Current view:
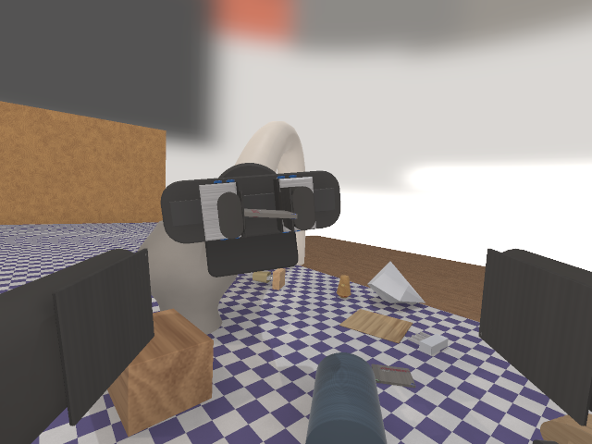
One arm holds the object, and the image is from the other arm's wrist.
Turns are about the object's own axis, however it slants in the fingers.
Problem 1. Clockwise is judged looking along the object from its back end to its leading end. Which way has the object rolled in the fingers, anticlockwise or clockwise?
anticlockwise
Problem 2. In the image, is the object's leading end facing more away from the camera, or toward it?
toward
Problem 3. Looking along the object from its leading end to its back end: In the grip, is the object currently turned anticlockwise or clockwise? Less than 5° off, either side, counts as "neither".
clockwise
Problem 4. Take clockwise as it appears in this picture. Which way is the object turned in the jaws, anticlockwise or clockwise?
clockwise
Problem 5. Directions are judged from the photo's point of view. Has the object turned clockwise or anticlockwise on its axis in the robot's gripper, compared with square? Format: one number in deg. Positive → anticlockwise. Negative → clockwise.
-8.3
